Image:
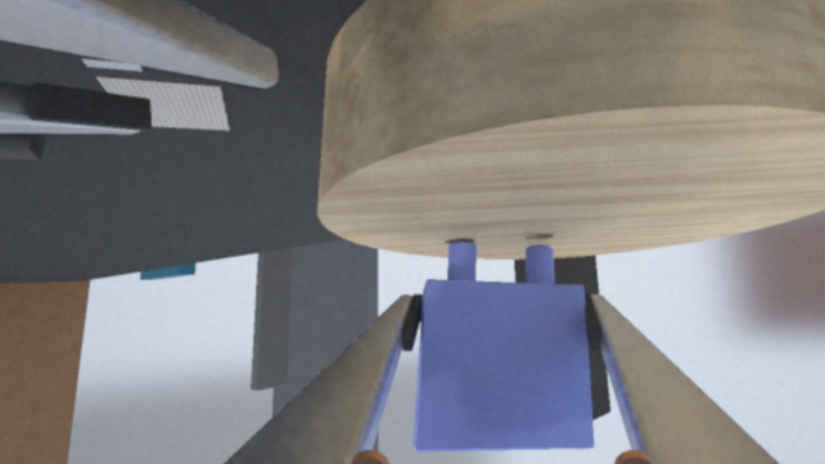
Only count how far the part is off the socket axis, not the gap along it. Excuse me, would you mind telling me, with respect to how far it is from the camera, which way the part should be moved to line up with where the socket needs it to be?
Nearer the camera
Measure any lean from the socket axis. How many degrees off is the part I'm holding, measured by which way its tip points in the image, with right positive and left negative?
3.3°
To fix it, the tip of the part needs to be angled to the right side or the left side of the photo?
It needs to be angled to the left side.
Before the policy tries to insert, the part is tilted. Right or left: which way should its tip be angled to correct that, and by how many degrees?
Left, 3.3 degrees
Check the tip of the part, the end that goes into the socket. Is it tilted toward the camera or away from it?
Away from it
